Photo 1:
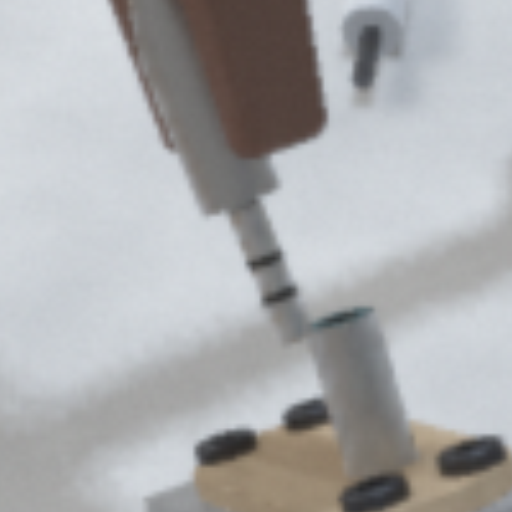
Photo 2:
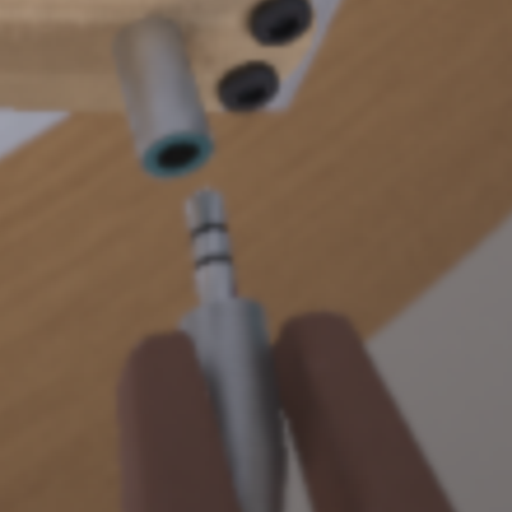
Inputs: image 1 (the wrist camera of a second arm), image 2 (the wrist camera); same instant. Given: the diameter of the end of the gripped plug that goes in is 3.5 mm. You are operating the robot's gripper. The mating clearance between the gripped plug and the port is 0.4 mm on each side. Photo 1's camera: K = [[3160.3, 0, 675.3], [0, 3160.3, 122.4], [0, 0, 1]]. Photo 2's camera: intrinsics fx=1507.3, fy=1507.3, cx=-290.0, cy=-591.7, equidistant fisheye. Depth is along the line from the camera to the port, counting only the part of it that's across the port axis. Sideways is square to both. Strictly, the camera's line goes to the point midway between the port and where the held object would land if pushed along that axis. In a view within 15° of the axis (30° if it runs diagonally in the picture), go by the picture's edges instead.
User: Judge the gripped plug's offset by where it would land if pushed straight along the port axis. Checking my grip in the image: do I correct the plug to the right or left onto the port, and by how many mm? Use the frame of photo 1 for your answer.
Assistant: Right, 4.3 mm

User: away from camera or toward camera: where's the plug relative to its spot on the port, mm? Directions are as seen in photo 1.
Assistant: toward camera, 6.2 mm

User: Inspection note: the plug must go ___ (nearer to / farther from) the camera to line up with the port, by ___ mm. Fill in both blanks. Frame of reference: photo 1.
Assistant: Farther from, 6.2 mm

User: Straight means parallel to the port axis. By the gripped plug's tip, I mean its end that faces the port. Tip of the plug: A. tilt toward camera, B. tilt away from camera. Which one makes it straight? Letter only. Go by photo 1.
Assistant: B

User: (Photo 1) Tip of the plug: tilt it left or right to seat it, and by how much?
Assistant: Left by 5°

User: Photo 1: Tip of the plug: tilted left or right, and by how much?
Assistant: Right by 5°
